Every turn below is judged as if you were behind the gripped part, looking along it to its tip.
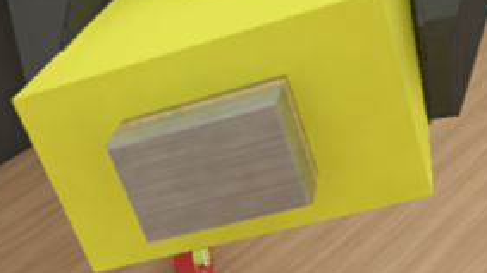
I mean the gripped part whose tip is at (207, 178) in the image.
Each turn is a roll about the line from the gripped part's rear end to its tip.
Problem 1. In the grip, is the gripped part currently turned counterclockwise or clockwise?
Clockwise
